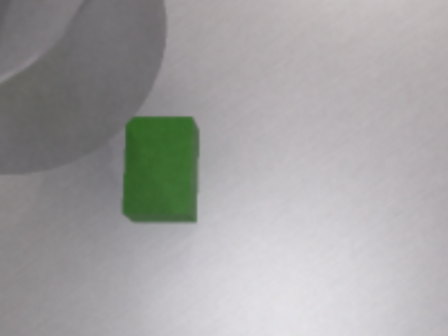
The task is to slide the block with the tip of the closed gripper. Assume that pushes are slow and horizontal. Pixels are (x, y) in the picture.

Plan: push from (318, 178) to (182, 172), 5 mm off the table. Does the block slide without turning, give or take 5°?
Yes.

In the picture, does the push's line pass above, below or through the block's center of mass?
Through it

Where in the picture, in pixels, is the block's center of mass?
(162, 170)
